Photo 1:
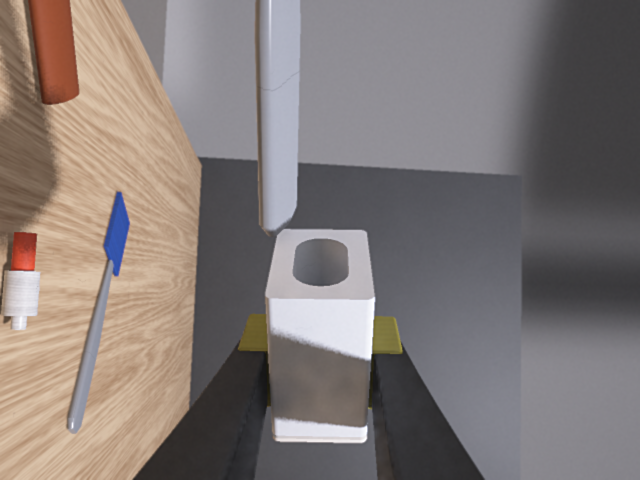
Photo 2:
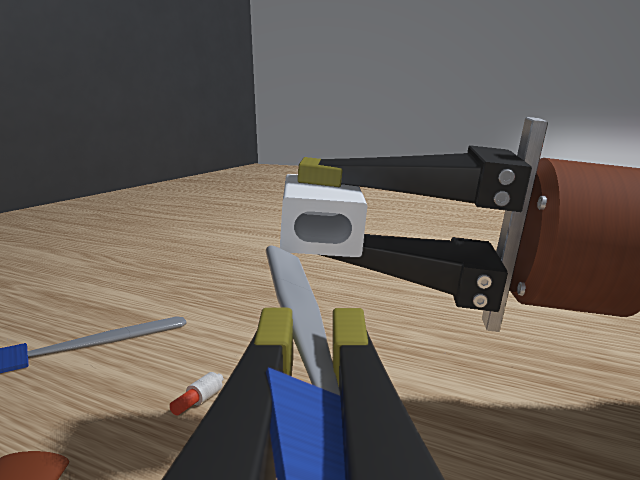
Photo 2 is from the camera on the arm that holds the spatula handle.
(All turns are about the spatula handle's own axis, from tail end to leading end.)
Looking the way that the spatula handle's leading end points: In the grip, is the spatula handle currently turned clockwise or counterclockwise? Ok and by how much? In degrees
clockwise, 29°
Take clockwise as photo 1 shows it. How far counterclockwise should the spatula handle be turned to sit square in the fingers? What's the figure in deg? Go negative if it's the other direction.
29
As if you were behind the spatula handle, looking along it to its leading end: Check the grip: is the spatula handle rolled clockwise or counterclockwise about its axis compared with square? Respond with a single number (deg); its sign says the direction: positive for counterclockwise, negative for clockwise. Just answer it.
-29
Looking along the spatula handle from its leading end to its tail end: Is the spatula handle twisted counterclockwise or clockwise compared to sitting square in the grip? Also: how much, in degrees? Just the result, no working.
counterclockwise, 29°
